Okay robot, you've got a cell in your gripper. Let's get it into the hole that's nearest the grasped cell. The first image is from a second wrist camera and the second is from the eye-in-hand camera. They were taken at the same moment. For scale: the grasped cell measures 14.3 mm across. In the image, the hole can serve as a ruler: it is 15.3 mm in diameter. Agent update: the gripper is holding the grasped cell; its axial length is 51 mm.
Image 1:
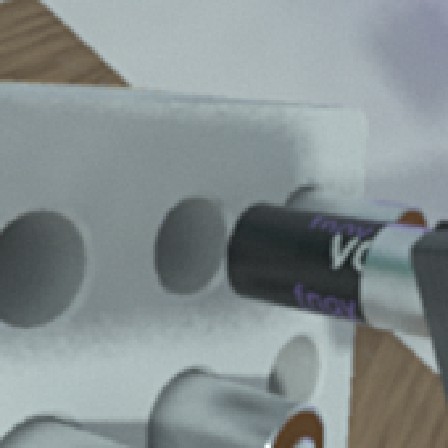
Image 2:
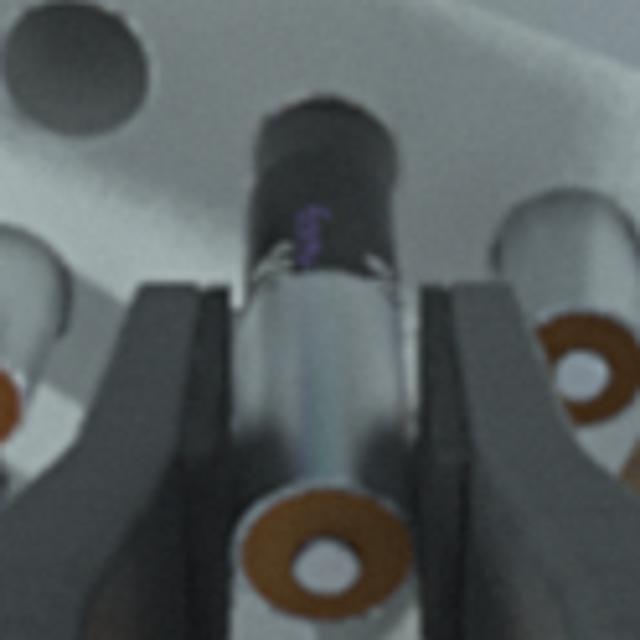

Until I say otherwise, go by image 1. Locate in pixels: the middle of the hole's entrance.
x=196, y=246
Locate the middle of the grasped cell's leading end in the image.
x=254, y=250
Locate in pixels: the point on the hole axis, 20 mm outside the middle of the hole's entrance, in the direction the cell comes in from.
x=301, y=267
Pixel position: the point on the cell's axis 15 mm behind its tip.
x=342, y=266
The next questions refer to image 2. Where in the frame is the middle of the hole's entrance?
x=325, y=168
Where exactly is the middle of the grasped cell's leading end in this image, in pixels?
x=319, y=210
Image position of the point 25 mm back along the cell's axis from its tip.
x=322, y=361
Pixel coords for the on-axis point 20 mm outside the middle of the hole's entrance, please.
x=313, y=266
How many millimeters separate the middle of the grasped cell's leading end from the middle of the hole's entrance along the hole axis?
11.7 mm
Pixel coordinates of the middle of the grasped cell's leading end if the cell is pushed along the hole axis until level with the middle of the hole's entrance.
x=326, y=156
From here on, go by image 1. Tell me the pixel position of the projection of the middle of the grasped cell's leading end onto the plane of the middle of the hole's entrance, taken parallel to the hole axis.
x=194, y=238
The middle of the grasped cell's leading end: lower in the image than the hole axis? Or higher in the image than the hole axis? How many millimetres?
1.2 mm higher
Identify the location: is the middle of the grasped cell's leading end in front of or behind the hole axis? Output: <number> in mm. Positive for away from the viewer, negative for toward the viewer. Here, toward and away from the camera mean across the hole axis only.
-0.7
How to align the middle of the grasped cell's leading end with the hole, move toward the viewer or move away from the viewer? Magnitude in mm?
0.7 mm away
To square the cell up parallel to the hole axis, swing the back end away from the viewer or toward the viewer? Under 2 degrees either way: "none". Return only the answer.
toward
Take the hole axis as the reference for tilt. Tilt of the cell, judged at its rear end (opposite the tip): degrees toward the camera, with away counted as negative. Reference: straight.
-4°
